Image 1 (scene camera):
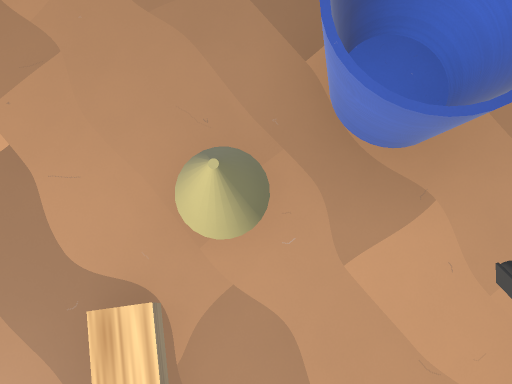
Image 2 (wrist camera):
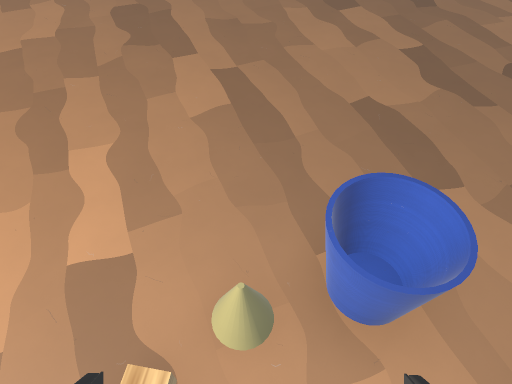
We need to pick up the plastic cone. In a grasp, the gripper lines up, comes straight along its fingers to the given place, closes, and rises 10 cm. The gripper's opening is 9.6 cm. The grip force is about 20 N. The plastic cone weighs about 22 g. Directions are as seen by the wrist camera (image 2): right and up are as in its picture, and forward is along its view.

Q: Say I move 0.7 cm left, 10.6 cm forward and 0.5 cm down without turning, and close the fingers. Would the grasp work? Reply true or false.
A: true

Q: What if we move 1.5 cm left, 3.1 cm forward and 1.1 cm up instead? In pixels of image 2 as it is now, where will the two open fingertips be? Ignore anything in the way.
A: (99, 311) and (334, 313)

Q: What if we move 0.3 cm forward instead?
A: (108, 375) and (400, 377)

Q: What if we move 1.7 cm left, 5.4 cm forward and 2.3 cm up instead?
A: (117, 269) and (319, 271)
